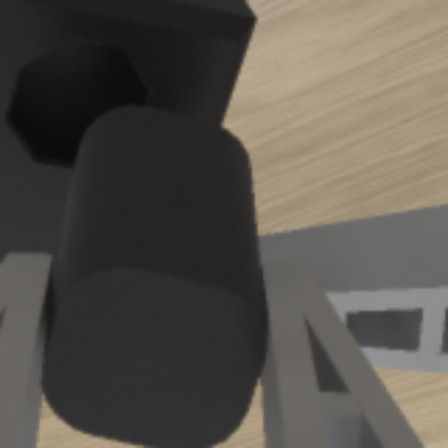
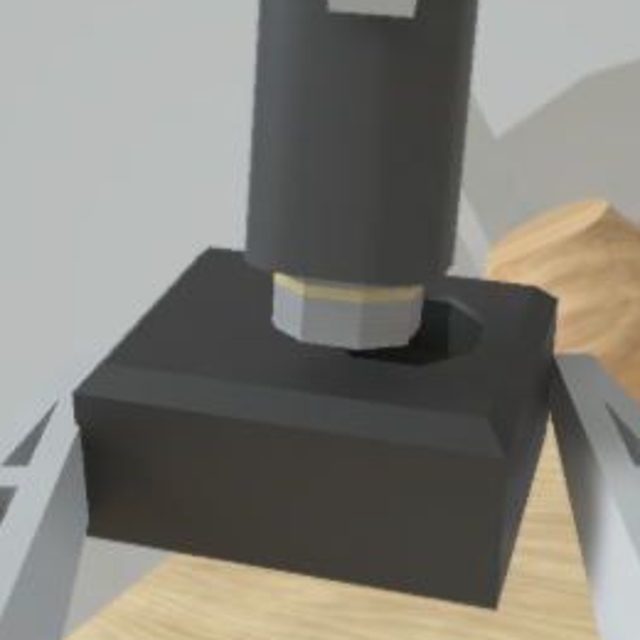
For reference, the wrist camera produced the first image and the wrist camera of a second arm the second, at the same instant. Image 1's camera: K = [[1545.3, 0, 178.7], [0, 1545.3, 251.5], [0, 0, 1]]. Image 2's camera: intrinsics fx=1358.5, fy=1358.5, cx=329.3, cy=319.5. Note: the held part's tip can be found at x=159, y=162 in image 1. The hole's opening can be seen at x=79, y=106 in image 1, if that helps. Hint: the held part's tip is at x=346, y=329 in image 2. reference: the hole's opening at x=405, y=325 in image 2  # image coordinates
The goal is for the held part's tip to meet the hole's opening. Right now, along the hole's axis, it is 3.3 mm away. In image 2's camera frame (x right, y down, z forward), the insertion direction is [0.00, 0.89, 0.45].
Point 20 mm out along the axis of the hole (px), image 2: x=411, y=97
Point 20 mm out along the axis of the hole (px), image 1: x=117, y=210
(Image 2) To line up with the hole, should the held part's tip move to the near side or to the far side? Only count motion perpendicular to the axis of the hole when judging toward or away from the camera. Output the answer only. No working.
Far side
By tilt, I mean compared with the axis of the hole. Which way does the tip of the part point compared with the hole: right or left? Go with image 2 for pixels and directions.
Left
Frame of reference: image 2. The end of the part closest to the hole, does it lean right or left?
It leans left.
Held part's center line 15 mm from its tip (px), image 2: x=360, y=139
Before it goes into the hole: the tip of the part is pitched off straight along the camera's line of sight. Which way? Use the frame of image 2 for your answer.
Toward the lens
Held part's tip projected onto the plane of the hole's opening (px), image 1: x=153, y=146
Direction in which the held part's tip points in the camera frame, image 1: [0.00, -0.47, 0.88]
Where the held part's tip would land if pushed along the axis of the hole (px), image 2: x=346, y=366
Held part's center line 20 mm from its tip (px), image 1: x=156, y=260
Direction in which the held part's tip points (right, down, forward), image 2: [-0.07, 0.97, 0.25]
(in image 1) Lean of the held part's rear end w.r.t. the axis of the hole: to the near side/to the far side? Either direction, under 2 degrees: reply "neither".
Near side
